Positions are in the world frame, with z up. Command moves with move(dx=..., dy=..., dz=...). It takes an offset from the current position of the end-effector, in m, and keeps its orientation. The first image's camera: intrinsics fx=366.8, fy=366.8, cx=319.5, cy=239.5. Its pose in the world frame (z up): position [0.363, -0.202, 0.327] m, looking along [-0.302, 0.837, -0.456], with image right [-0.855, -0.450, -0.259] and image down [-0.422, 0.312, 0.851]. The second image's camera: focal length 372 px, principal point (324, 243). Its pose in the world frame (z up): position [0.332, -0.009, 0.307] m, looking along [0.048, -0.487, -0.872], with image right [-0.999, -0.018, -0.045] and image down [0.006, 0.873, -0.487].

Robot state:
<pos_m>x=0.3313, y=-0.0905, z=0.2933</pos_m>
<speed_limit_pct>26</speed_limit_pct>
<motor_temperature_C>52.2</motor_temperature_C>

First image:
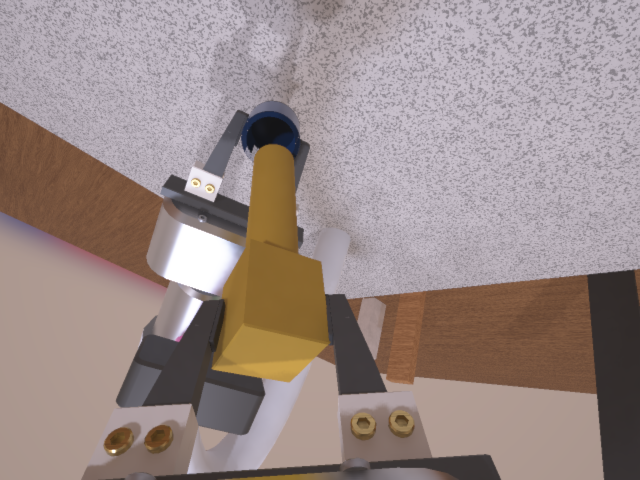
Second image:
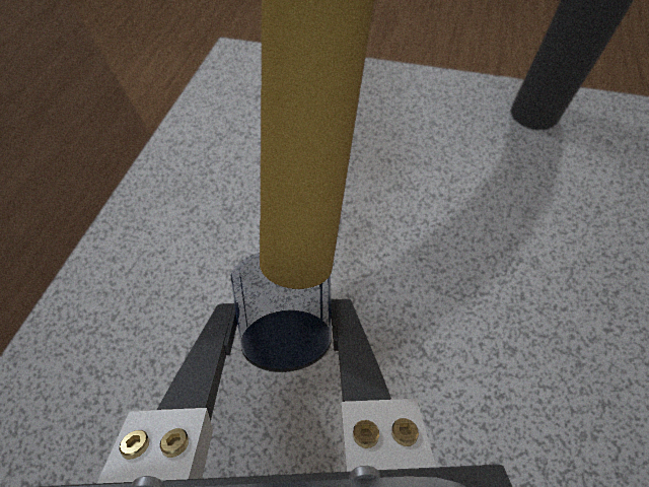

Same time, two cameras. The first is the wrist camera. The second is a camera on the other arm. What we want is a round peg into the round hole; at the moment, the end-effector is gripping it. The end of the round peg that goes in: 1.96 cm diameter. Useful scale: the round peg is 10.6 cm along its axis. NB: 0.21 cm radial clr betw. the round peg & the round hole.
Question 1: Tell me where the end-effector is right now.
x=0.3313, y=-0.0905, z=0.2933
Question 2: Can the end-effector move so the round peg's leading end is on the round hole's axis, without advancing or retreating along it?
move(dx=0.0053, dy=-0.0052, dz=-0.0037)
